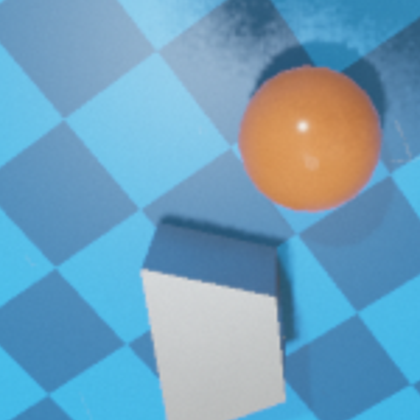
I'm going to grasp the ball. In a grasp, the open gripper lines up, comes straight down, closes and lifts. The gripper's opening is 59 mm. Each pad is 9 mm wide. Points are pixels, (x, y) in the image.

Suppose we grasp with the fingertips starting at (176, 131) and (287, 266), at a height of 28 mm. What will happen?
The fingers miss it, and close on air.
